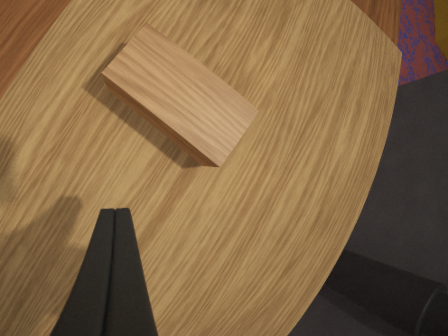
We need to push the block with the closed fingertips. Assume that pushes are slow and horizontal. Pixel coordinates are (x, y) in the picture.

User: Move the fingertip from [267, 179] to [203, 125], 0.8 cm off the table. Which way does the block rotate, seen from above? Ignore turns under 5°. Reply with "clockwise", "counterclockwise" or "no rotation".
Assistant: no rotation
